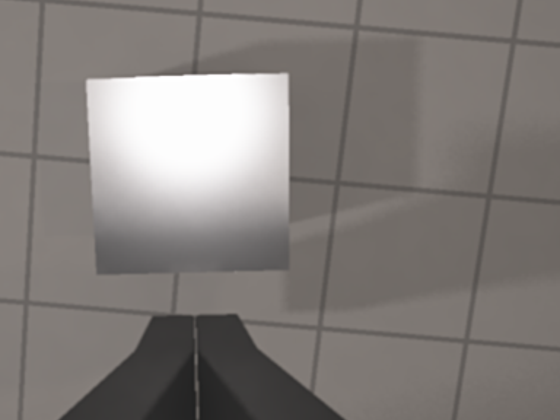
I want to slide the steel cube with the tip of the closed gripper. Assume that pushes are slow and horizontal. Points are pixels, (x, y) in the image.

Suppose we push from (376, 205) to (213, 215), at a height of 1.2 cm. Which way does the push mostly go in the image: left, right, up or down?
left

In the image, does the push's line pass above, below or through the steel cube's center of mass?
Below it

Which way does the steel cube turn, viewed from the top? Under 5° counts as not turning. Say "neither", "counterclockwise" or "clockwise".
clockwise
